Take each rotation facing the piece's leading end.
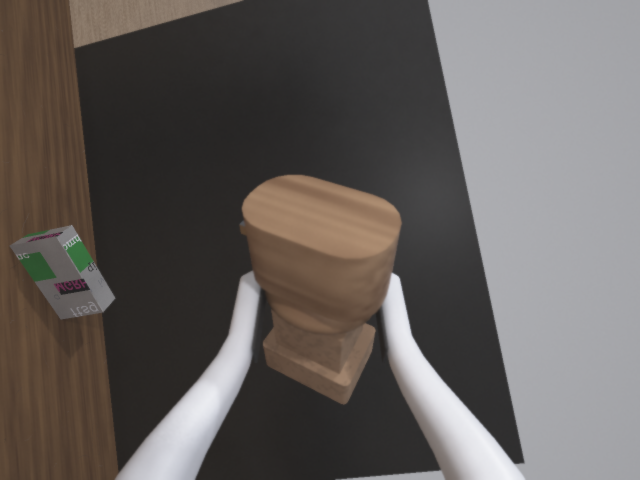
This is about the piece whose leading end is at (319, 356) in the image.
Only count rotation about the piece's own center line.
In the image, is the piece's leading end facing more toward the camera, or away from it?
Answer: away

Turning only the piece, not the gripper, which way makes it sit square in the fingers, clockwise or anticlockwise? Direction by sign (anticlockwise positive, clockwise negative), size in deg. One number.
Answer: -28

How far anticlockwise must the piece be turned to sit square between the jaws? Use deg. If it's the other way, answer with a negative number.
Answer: -28
